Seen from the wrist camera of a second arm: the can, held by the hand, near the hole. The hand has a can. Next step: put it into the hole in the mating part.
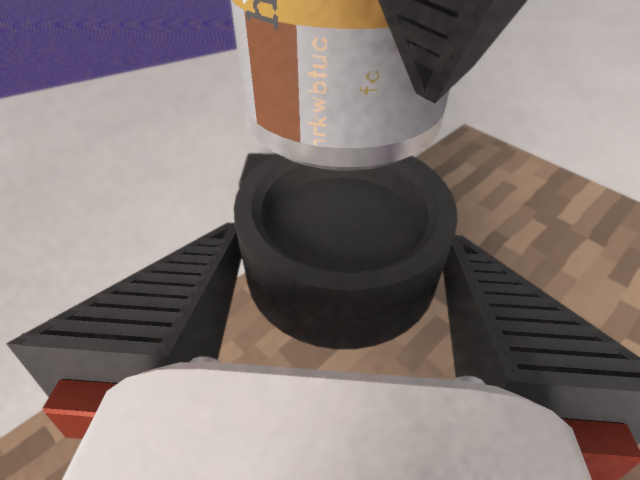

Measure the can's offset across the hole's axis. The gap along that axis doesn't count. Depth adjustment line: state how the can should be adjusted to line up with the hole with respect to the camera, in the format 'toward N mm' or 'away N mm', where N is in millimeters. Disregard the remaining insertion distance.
away 3.6 mm
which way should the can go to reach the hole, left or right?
right
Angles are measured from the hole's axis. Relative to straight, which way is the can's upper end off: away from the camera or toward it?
Its upper end is off away from the camera.
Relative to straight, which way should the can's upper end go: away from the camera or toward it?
Its upper end should go toward the camera.
